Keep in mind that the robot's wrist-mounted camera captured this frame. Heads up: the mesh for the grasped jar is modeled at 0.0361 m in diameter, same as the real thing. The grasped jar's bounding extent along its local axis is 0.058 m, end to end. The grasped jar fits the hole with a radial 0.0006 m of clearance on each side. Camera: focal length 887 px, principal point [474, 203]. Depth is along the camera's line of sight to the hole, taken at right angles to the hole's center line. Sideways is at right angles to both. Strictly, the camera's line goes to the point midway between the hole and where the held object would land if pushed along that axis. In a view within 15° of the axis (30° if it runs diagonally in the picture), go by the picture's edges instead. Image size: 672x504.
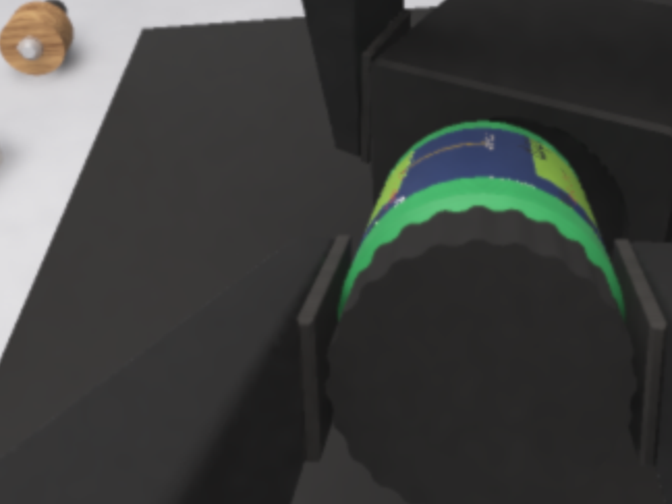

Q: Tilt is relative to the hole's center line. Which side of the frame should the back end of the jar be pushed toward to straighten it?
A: Left
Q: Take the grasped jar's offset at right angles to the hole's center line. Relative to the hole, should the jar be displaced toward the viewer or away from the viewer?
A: Away from the viewer
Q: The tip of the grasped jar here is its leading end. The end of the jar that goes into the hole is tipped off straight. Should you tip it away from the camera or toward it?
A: toward
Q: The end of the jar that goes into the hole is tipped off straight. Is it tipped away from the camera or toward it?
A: away
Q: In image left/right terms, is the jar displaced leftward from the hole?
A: Yes
